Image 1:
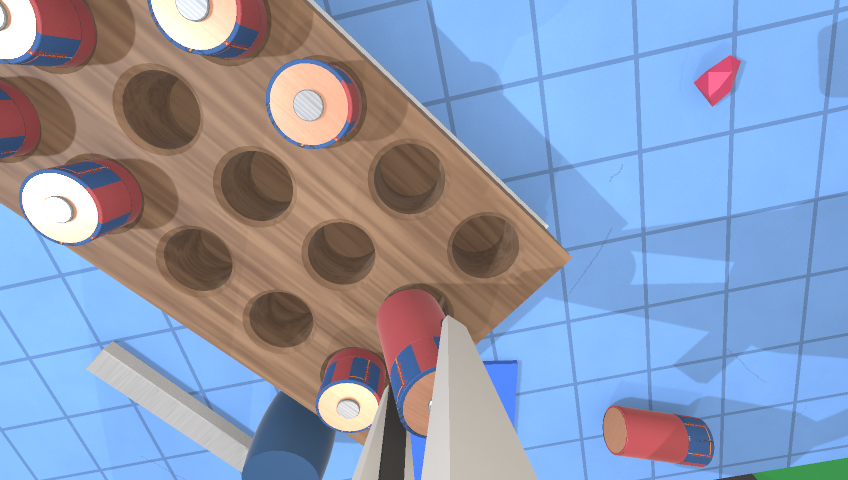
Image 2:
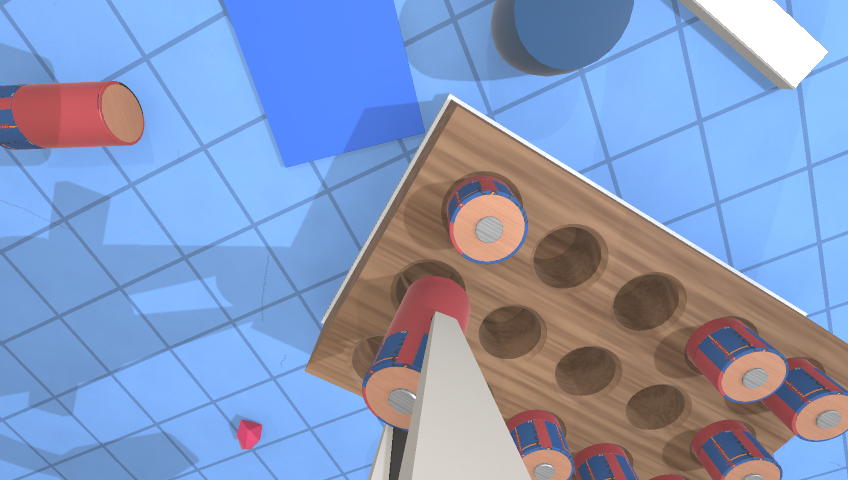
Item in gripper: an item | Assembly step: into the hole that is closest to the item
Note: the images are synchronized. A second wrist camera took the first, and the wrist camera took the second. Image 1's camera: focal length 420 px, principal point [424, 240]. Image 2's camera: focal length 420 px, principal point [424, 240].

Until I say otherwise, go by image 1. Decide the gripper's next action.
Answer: Swing the item's rear end 13° left, pivoting on its tip. Move the item 3.3 mm right and 2.3 mm to the far side. Then slide it straight in.
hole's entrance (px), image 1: [417, 316]
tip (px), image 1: [408, 318]
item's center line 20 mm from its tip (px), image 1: [419, 346]
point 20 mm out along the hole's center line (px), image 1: [416, 344]
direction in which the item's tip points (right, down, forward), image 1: [-0.23, -0.32, 0.92]
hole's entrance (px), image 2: [428, 293]
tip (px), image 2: [437, 304]
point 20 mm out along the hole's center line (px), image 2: [428, 321]
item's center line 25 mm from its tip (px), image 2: [423, 344]
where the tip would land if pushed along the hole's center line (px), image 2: [437, 297]
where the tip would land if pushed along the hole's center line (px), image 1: [409, 311]
